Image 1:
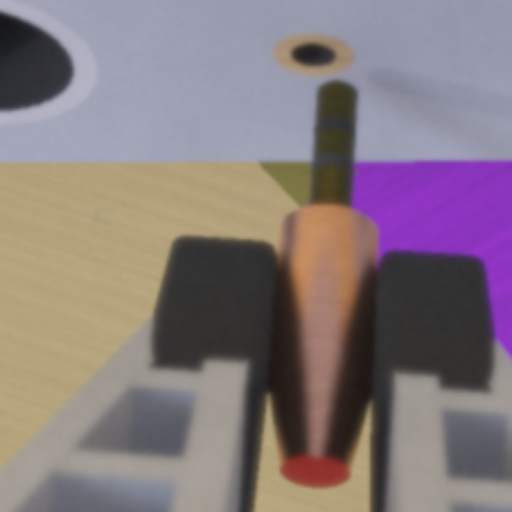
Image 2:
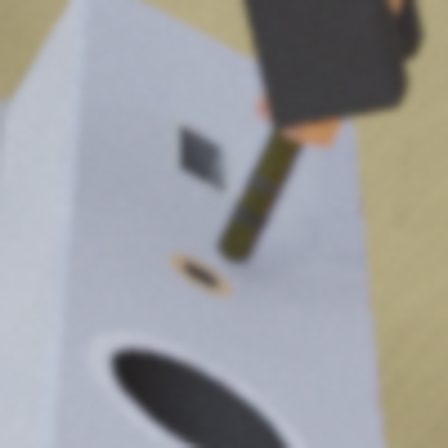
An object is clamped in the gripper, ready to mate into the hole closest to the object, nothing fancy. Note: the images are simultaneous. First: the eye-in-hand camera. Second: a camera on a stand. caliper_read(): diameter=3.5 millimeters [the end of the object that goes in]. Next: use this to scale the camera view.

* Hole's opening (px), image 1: [313, 54]
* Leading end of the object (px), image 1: [337, 88]
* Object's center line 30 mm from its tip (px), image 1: [318, 418]
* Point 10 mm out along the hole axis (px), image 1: [306, 161]
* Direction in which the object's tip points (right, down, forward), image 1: [0.07, -0.75, 0.65]
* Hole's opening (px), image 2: [201, 275]
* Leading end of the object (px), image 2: [230, 257]
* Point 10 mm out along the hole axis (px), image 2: [256, 185]
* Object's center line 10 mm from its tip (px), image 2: [275, 163]
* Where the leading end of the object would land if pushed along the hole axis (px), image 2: [218, 276]
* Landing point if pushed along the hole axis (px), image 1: [339, 66]

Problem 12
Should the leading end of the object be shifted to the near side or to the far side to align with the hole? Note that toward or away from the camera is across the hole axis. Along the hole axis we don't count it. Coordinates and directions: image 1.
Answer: Near side

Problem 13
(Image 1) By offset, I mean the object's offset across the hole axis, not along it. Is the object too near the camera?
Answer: No

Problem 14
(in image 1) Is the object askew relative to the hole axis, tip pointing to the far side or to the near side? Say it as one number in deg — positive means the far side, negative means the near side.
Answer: 5

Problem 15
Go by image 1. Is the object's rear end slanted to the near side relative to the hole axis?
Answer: Yes

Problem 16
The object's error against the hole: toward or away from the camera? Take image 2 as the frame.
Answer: Away
